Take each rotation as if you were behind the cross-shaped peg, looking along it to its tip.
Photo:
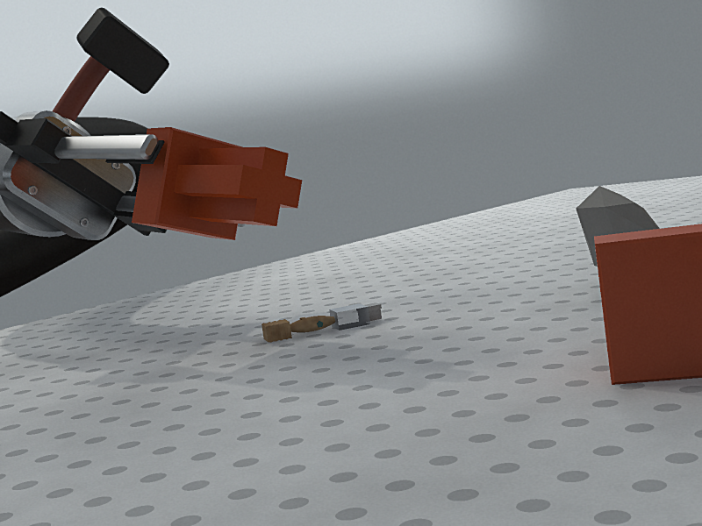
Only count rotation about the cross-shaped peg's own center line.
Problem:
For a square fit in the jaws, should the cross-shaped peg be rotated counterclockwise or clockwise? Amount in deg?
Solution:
Counterclockwise, 20°

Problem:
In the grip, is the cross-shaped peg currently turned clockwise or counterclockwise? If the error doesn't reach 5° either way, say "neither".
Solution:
Clockwise
